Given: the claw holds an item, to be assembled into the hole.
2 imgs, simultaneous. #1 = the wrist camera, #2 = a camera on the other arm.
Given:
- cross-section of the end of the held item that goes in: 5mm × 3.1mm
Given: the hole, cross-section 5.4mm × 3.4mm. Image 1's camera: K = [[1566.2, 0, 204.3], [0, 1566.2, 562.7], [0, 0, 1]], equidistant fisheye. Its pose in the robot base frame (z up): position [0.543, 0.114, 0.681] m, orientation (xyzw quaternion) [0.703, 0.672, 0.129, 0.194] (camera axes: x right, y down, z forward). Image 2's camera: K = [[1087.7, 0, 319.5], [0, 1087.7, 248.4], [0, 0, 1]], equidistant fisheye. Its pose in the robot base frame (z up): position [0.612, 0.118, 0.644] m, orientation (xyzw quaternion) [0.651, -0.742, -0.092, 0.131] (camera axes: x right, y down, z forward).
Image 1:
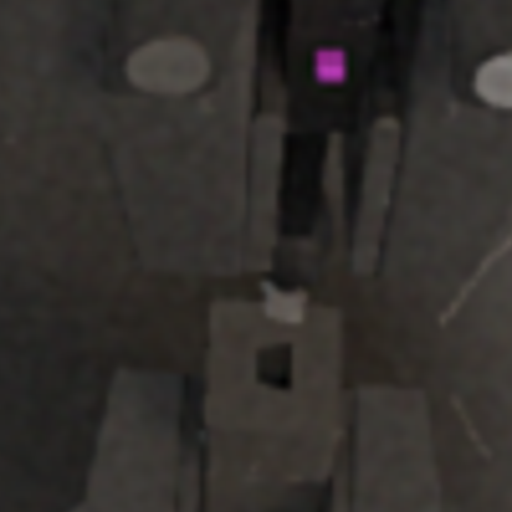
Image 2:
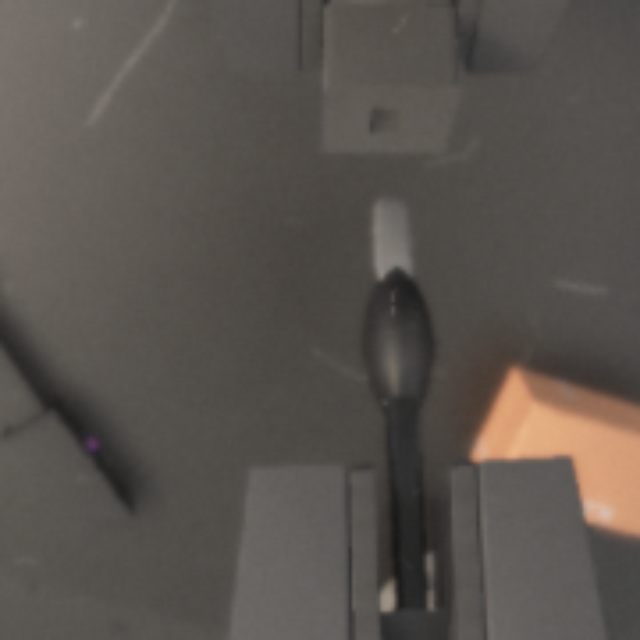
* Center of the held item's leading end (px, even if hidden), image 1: [281, 303]
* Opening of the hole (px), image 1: [274, 365]
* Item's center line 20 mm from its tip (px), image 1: [297, 194]
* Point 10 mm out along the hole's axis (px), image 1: [282, 303]
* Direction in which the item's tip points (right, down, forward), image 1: [-0.02, 0.27, 0.96]
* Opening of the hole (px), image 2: [388, 121]
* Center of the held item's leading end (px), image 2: [390, 206]
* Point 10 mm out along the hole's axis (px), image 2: [392, 220]
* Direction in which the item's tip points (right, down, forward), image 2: [-0.02, -0.87, 0.50]
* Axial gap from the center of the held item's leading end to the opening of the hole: 8.1 mm
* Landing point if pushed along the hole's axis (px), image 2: [387, 127]
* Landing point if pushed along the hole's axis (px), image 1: [274, 353]
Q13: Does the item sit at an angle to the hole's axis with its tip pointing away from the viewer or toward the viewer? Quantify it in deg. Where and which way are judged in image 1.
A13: Away, 10°
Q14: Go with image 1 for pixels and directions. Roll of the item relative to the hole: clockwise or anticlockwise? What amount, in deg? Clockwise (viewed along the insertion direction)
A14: Anticlockwise, 2°
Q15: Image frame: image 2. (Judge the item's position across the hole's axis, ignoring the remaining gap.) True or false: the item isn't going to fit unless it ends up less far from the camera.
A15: True
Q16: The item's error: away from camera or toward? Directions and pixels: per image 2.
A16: Away from the camera.
